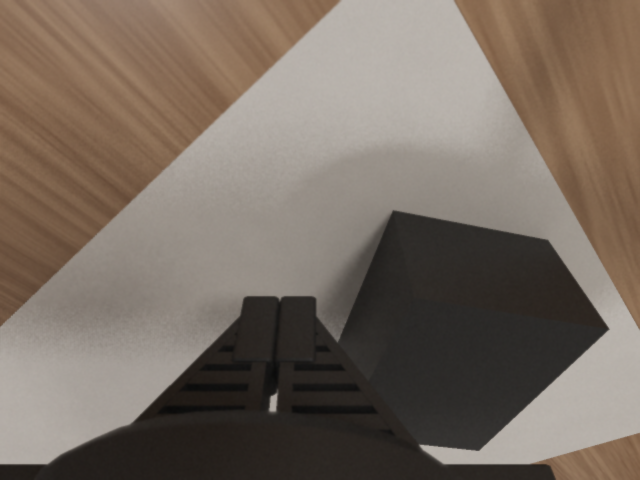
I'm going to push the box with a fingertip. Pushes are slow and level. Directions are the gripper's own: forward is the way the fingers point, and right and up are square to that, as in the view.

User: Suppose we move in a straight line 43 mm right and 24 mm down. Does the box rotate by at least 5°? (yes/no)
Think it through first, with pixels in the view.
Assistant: The push goes from (281, 314) to (415, 362).
In the view, it goes mostly right.
The center of mass is at (439, 341). Projected to the push's height, it's at (449, 374).
The push's line passes through the center of mass.
Pushing right, through the center of mass, slides it with almost no turn.
Answer: no

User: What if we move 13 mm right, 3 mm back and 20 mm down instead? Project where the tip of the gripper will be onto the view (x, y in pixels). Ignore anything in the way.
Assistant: (325, 363)
